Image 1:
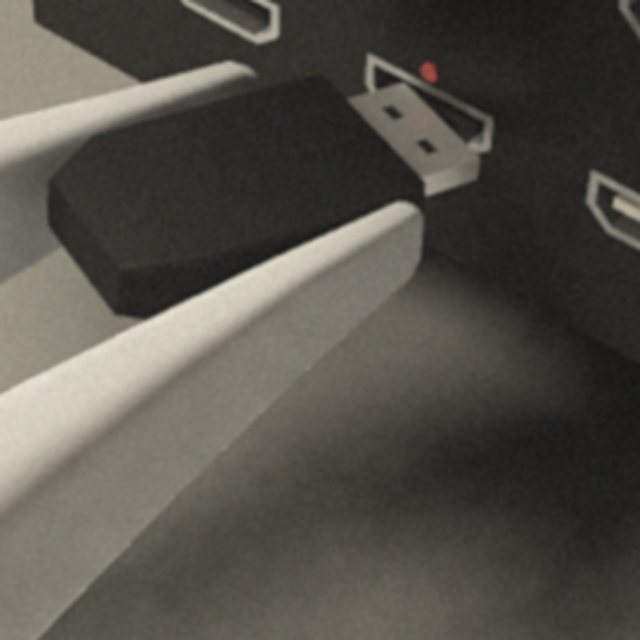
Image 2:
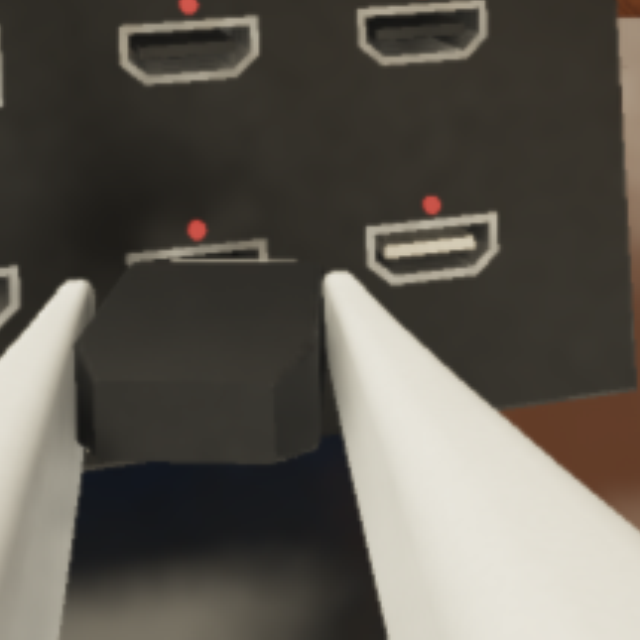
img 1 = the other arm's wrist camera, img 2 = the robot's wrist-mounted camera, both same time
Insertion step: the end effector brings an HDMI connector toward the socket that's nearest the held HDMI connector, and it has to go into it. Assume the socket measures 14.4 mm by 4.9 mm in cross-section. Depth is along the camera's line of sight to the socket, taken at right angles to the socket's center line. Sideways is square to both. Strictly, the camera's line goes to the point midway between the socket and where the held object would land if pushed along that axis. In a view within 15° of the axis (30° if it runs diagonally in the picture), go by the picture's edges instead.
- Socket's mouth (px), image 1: (427, 109)
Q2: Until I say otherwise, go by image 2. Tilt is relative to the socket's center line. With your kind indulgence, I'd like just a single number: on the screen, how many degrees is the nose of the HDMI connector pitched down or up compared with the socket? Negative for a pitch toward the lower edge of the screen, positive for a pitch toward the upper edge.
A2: -6°
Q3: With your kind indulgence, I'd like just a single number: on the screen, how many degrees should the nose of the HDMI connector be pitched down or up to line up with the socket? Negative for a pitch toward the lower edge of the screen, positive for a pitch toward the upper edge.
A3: +6°
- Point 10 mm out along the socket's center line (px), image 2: (219, 311)
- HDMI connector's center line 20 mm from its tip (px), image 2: (214, 337)
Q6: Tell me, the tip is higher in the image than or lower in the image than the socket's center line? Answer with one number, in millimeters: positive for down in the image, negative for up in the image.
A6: -0.3
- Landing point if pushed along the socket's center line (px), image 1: (455, 123)
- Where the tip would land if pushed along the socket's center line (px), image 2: (229, 271)
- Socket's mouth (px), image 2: (198, 276)
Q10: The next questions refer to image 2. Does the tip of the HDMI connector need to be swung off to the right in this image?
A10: No.
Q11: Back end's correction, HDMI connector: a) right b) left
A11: a
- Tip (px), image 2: (235, 280)
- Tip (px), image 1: (440, 136)
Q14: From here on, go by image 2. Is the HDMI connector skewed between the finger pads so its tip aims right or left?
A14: Right
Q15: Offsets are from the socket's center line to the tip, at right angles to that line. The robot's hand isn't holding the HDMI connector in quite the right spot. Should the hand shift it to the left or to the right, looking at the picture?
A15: It should shift it to the left.
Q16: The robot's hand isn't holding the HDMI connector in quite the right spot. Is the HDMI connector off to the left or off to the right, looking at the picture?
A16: It's off to the right.
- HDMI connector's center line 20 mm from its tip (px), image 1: (275, 186)
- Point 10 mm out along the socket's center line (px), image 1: (370, 158)
